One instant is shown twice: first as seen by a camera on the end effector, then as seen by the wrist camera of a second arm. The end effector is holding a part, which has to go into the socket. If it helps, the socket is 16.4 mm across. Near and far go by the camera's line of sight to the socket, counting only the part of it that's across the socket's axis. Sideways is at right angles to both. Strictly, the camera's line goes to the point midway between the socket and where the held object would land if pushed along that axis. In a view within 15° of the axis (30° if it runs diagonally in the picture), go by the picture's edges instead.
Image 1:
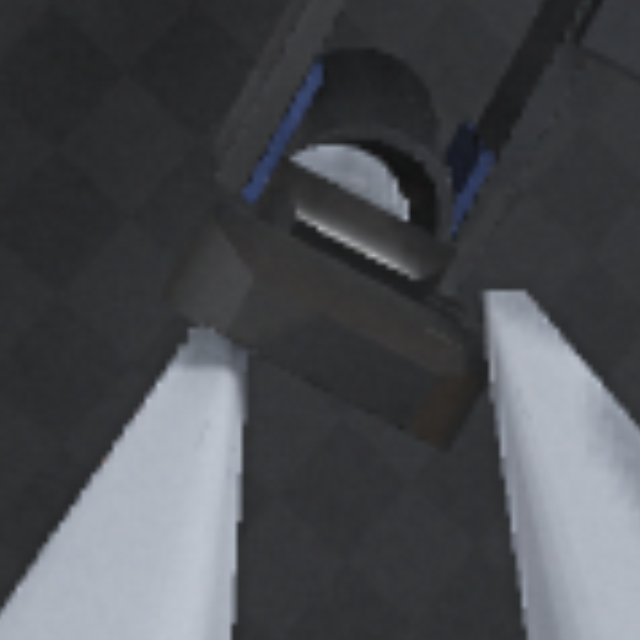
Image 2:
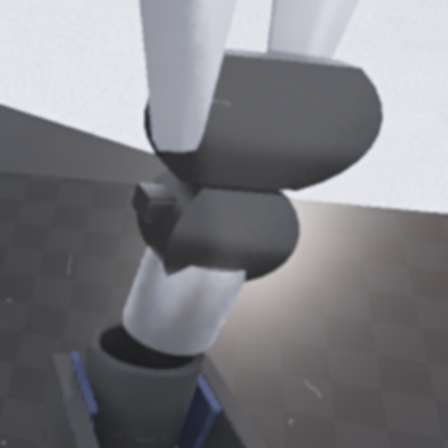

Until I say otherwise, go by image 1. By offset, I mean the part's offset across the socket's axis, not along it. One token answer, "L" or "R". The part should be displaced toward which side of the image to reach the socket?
R
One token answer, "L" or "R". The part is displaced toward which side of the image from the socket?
L
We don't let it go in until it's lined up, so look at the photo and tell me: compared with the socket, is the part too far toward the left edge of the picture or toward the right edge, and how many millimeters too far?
Toward the left edge, 3.4 mm
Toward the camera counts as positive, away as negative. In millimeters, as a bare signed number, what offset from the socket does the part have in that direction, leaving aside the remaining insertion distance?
1.0
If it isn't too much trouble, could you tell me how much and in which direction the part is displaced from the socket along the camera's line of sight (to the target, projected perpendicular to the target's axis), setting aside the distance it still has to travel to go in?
1.0 mm toward the camera
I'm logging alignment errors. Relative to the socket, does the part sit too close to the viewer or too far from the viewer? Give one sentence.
It sits too close to the viewer.
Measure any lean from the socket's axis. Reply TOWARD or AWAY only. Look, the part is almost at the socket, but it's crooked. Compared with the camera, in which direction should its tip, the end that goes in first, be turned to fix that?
TOWARD
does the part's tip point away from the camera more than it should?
yes
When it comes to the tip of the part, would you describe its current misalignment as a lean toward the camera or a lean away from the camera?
Away
